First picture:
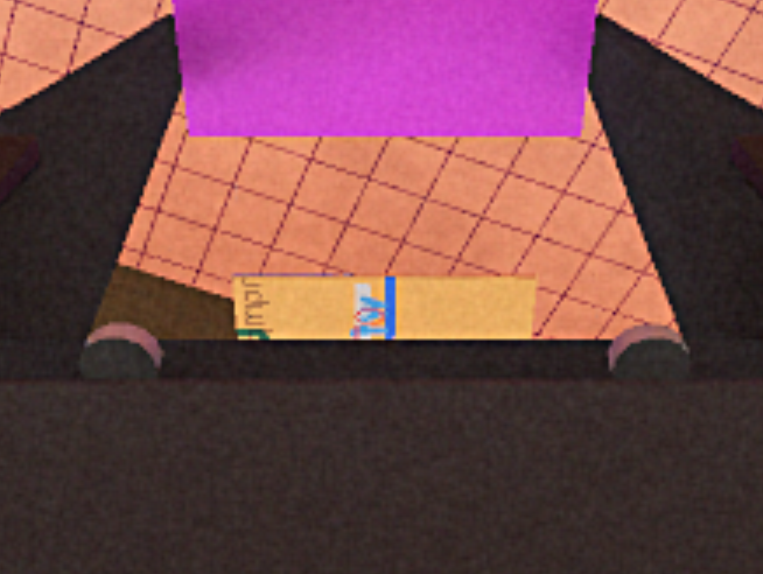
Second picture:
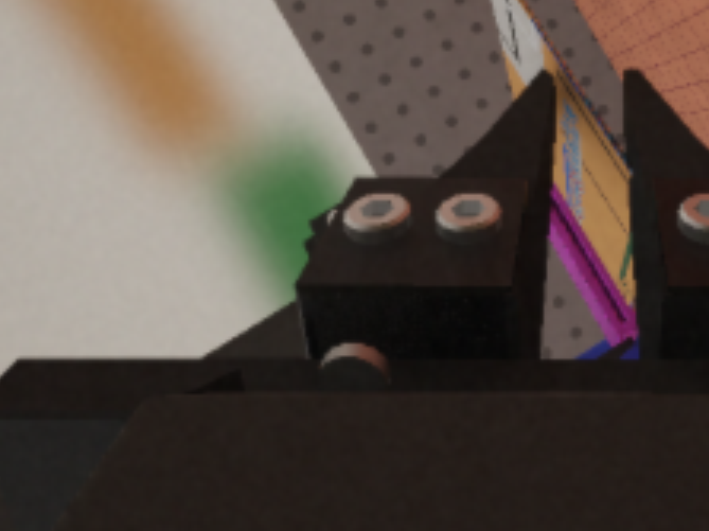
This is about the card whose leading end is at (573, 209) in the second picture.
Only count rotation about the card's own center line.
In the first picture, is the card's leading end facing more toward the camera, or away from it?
toward
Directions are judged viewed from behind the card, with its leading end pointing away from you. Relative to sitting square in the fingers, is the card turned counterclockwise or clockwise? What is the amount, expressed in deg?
31 deg counterclockwise
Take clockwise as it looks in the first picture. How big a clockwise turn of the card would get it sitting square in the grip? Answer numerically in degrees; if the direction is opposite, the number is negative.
-31
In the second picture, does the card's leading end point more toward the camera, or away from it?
away
